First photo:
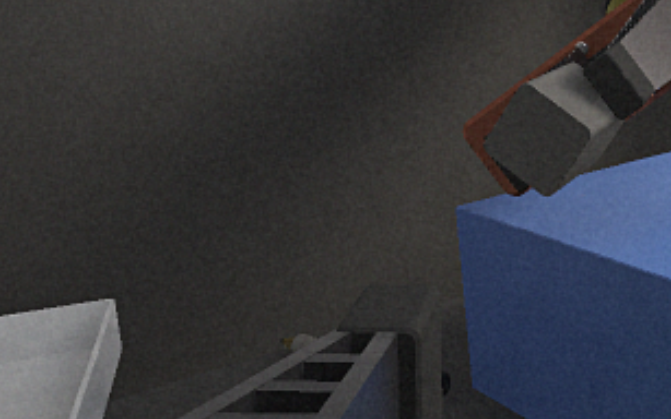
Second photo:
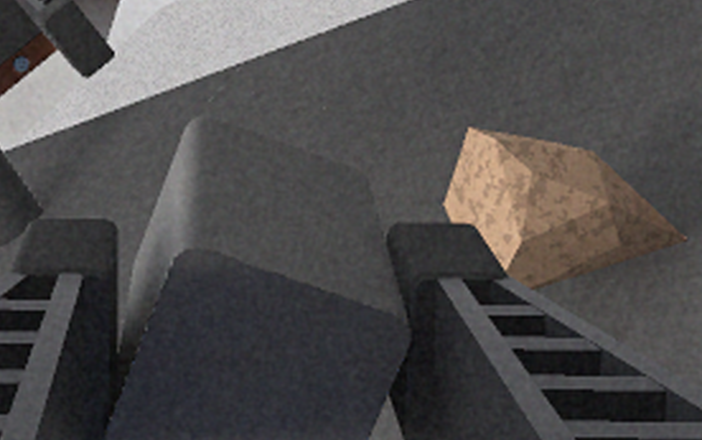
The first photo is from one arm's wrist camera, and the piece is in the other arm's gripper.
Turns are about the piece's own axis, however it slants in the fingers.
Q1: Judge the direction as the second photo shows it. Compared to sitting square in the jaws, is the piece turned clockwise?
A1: Yes
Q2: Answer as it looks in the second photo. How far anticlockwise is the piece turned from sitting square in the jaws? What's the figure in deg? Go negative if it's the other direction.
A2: -19.2
